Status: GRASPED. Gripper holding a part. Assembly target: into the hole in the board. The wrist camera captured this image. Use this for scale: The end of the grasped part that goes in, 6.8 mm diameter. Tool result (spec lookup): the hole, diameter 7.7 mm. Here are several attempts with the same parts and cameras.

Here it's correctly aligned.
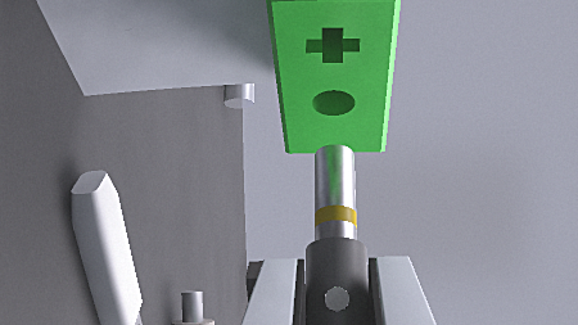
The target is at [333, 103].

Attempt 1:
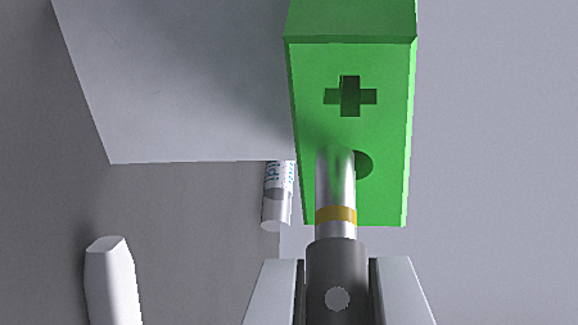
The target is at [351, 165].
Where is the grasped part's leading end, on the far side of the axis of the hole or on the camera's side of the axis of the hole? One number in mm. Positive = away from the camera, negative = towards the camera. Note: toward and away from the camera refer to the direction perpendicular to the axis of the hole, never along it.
-3.9
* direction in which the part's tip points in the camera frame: [-0.03, -0.94, 0.33]

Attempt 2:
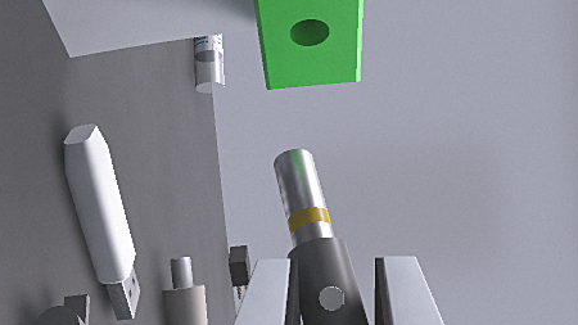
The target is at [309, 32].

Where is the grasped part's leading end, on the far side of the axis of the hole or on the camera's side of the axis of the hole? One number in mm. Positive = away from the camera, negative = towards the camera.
0.9
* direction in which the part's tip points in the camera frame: [-0.25, -0.91, 0.32]

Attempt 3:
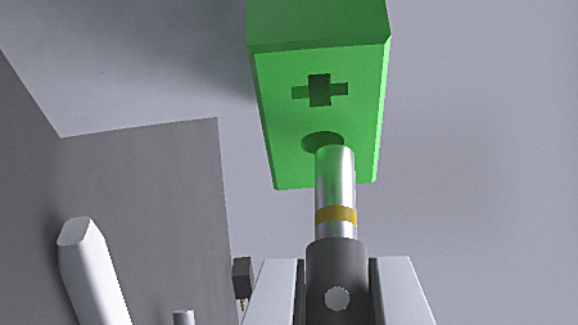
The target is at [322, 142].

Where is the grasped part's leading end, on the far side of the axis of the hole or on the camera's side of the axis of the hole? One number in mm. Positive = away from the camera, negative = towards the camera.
-0.1
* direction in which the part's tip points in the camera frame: [-0.03, -0.94, 0.33]

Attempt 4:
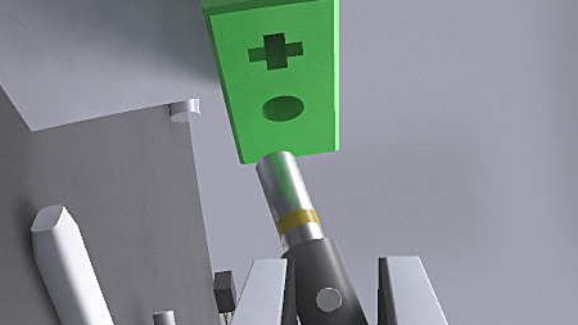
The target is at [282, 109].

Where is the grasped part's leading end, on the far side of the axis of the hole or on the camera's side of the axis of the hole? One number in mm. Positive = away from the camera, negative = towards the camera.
0.0
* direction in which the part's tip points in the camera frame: [-0.35, -0.89, 0.29]

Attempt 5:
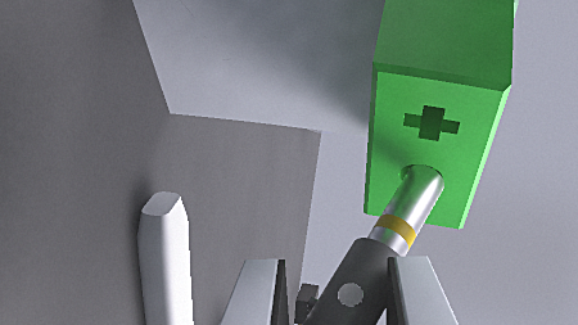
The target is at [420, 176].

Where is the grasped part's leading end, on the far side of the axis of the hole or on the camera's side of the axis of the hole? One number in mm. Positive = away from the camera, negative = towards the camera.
-1.8
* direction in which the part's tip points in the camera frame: [0.47, -0.80, 0.37]

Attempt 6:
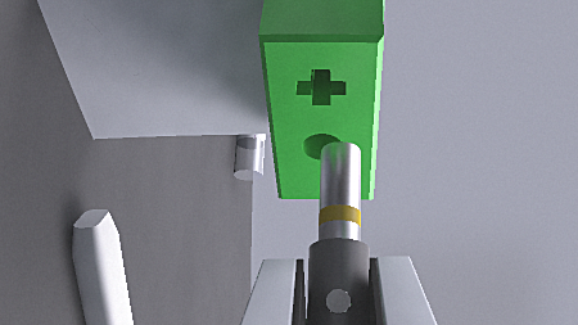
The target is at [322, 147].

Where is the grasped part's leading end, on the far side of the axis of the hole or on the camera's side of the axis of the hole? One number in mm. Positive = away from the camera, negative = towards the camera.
-10.0
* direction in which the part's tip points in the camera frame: [0.00, -0.96, 0.29]

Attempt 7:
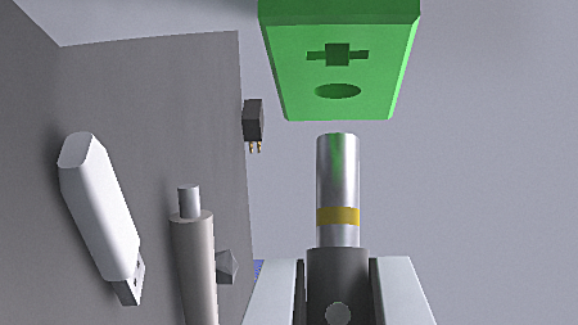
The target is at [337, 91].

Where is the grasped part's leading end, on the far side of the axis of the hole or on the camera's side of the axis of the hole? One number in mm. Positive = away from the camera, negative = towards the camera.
0.0
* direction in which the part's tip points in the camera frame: [0.00, -1.00, 0.03]
